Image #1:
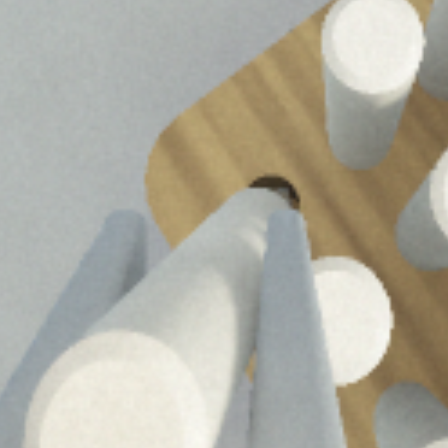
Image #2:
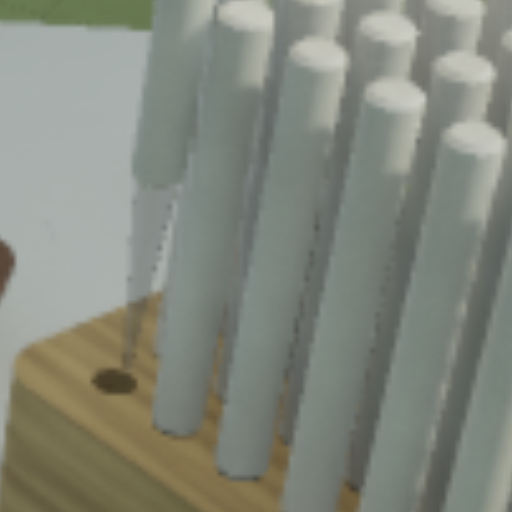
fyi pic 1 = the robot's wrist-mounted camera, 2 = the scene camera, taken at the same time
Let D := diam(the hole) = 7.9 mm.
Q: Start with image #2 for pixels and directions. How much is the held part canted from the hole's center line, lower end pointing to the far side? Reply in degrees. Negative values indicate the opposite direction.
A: 9
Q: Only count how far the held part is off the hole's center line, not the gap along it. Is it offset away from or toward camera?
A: Away
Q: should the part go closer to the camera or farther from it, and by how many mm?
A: closer to the camera, 1.9 mm
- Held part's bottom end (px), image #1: (284, 193)
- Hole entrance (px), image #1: (270, 206)
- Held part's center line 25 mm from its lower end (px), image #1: (269, 214)
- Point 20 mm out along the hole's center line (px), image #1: (262, 196)
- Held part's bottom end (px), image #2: (126, 367)
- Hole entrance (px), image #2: (115, 382)
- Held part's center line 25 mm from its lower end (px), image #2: (144, 256)
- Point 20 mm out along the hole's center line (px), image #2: (130, 283)
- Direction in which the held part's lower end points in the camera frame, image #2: [0.02, 0.68, 0.73]
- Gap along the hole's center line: 2.0 mm
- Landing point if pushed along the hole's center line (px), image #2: (124, 377)
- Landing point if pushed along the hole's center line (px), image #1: (284, 194)
